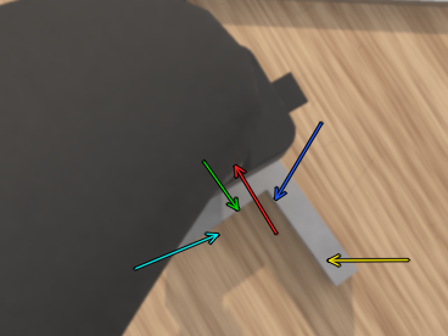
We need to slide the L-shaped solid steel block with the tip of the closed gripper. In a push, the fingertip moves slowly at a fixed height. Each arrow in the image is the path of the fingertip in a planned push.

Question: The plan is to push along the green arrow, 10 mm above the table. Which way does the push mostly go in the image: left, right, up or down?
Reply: down

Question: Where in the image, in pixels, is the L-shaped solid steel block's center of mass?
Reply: (265, 214)

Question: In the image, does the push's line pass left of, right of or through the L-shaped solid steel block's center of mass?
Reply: Left of it

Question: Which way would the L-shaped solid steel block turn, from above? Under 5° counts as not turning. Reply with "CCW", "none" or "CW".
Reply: CCW
